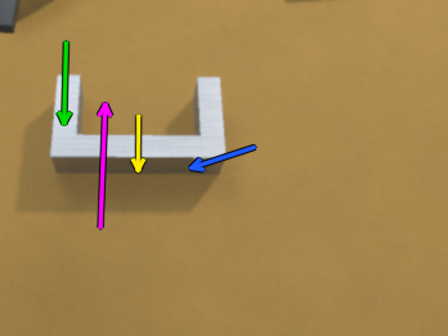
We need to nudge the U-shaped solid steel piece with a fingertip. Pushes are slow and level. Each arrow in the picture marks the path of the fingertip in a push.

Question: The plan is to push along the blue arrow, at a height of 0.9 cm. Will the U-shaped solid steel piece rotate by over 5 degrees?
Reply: Yes
